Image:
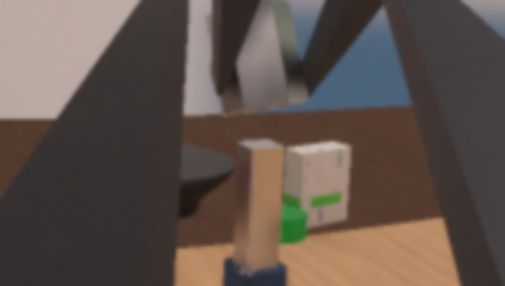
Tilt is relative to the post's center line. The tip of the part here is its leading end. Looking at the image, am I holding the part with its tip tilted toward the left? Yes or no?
No
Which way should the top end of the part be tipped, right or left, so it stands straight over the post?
It should be tipped right.
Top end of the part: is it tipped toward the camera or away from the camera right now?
away
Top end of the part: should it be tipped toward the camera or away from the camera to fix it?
toward
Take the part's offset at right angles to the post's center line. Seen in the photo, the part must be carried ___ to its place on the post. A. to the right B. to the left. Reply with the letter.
B
